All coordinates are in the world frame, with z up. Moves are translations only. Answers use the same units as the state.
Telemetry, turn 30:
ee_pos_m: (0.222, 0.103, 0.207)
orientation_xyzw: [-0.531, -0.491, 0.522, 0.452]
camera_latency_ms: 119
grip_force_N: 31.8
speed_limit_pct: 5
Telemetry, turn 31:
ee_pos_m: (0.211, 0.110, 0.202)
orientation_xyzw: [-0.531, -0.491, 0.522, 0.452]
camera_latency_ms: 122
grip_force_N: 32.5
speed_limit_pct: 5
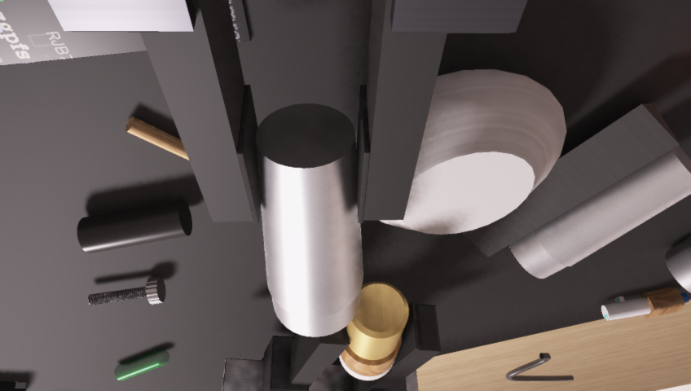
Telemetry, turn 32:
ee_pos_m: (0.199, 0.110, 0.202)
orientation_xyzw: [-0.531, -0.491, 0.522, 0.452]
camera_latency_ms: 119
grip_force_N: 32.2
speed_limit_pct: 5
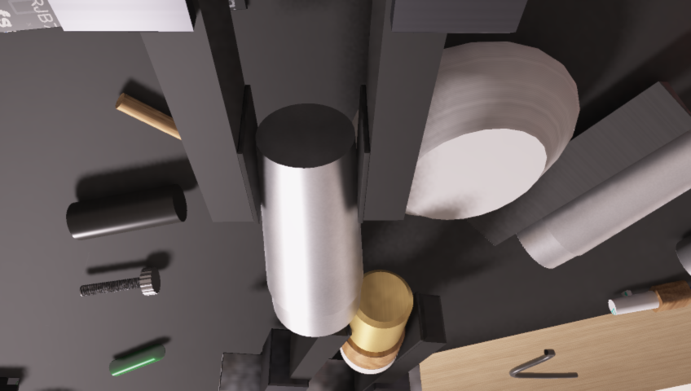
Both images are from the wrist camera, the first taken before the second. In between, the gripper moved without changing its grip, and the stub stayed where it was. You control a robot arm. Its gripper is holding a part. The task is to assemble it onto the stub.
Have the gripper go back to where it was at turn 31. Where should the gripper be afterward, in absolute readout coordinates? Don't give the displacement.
(0.211, 0.110, 0.202)

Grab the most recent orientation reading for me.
[-0.531, -0.491, 0.522, 0.452]

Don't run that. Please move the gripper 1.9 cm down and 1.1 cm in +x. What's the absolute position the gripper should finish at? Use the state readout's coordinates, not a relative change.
(0.210, 0.110, 0.183)
